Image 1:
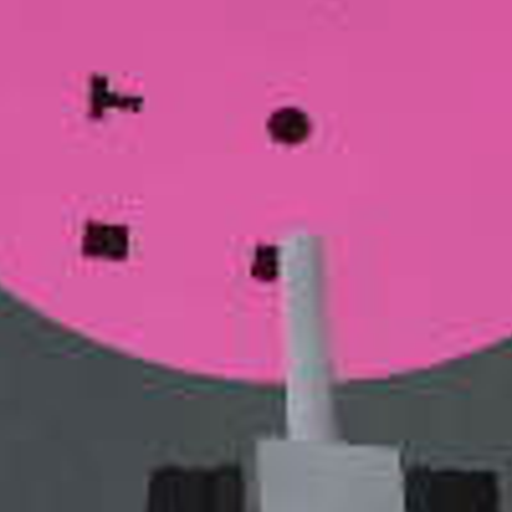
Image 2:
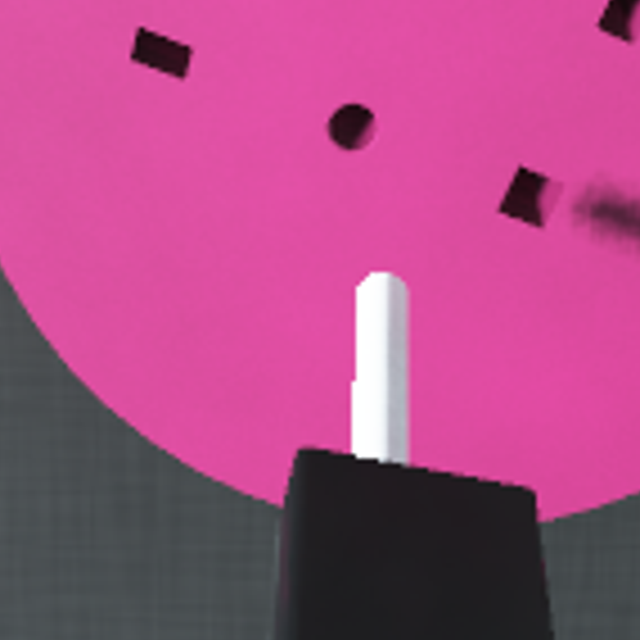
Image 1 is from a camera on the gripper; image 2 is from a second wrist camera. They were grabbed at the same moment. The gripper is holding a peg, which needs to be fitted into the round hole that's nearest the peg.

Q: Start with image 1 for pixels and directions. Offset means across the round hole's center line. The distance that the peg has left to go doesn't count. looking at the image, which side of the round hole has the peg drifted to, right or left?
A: right

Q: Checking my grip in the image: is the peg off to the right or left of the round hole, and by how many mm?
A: Right, 1.6 mm

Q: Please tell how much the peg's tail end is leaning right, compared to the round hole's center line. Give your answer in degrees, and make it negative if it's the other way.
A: 3.4

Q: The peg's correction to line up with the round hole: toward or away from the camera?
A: Away

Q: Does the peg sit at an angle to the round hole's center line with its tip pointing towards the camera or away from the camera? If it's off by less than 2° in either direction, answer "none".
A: none
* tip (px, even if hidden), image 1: (299, 244)
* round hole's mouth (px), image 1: (289, 126)
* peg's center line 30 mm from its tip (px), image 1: (313, 440)
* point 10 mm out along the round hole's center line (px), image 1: (287, 175)
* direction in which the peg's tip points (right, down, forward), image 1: [-0.06, -0.75, 0.66]
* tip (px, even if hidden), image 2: (383, 291)
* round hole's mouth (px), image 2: (353, 128)
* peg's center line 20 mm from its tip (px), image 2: (381, 433)
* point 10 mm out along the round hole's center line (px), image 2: (353, 175)
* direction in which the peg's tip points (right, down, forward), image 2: [0.02, -0.76, 0.65]
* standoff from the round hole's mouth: 27.4 mm
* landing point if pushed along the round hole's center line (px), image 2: (381, 151)
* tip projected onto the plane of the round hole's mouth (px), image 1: (303, 101)
